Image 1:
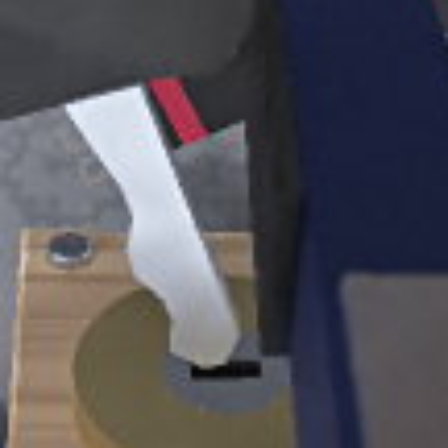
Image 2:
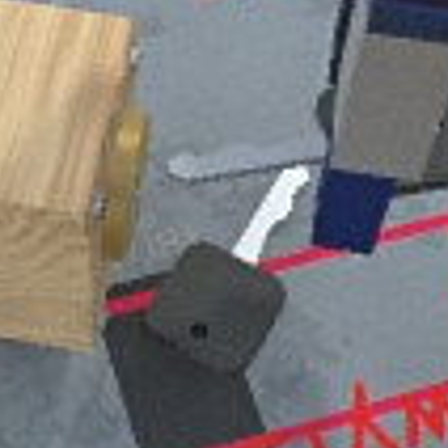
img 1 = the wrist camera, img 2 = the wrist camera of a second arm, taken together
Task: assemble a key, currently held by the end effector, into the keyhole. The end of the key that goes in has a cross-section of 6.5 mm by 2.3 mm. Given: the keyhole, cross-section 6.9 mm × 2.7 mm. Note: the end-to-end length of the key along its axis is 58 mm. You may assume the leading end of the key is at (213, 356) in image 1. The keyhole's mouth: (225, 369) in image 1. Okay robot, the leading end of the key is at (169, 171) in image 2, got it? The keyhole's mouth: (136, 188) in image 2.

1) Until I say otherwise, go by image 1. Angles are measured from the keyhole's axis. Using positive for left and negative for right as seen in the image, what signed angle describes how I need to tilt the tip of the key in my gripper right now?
20°
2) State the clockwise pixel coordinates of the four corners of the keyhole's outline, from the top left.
(189, 360), (259, 359), (262, 378), (191, 379)
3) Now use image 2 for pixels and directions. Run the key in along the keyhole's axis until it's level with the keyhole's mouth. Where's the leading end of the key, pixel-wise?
(138, 166)
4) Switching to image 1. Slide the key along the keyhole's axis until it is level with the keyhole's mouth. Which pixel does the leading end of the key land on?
(209, 404)
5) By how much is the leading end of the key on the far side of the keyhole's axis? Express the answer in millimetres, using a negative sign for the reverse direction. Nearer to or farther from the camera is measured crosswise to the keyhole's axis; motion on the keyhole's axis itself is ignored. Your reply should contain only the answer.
-5
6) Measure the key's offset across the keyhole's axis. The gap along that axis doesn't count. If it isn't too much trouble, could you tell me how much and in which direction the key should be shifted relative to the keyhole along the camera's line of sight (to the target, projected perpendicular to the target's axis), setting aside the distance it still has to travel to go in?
5 mm away from the camera
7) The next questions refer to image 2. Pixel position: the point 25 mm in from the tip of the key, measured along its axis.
(295, 151)
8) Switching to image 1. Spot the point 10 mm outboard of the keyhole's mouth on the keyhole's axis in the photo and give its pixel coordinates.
(233, 289)
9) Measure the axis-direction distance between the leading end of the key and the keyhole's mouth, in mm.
6
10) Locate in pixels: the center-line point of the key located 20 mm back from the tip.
(144, 194)
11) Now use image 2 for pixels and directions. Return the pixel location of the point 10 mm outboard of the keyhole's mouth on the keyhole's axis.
(186, 196)
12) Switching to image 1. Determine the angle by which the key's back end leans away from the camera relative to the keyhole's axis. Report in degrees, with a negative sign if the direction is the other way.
-6
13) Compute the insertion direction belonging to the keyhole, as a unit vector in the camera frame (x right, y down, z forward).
[-0.04, 0.88, 0.48]
